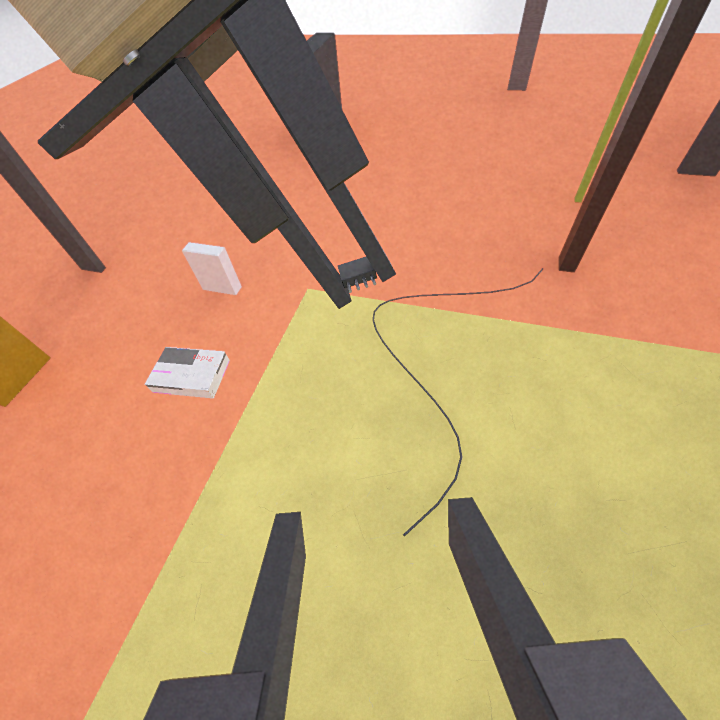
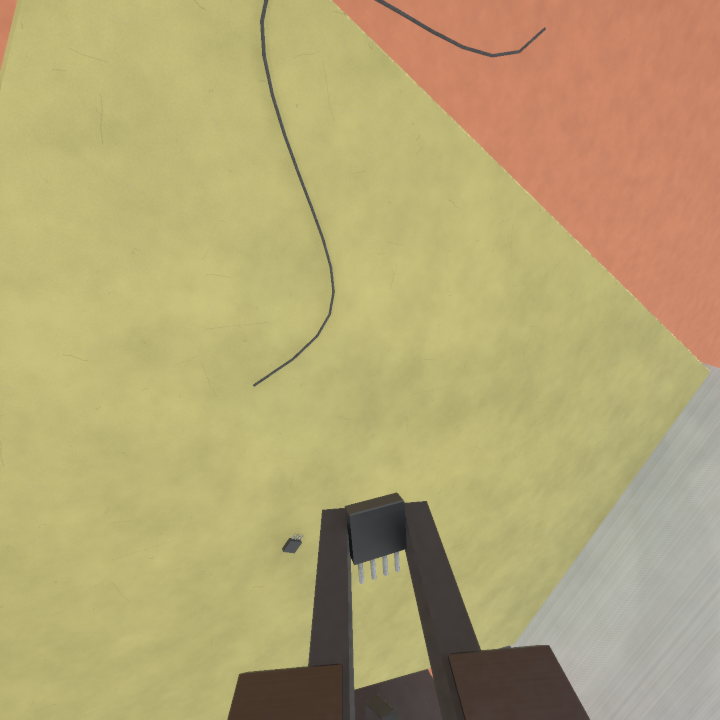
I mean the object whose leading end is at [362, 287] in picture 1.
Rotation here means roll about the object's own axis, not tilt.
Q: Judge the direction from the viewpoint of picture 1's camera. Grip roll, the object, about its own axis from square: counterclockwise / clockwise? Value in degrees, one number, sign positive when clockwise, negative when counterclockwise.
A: 16
